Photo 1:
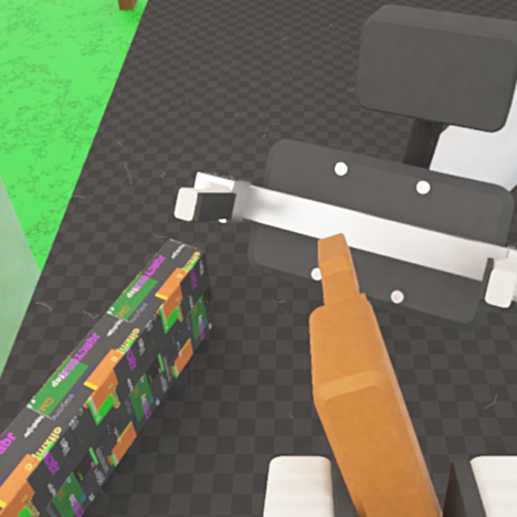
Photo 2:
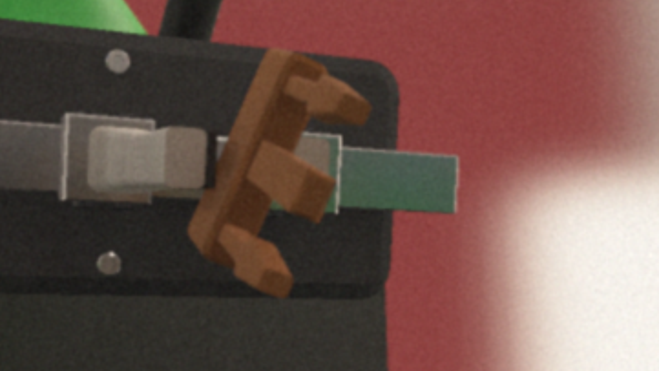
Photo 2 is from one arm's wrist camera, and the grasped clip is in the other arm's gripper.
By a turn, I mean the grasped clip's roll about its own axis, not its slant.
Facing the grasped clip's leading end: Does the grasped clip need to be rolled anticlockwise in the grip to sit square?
Yes
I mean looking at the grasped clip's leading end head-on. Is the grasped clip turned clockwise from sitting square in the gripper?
Yes
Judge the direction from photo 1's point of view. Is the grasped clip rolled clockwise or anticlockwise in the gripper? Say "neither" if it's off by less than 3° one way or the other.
Anticlockwise
